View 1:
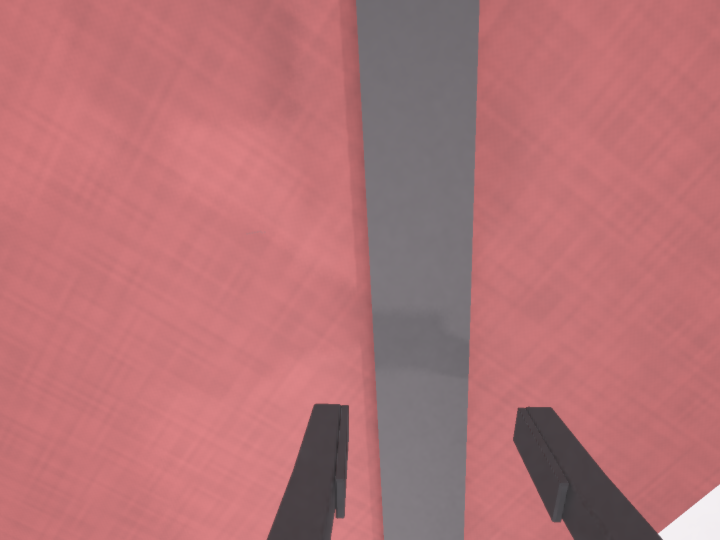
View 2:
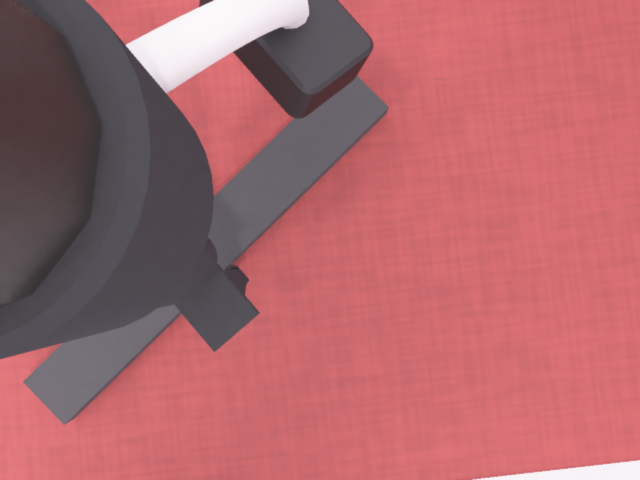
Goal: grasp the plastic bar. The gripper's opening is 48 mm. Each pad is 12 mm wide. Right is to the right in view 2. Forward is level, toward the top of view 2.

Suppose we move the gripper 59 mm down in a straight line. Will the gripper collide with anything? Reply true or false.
true
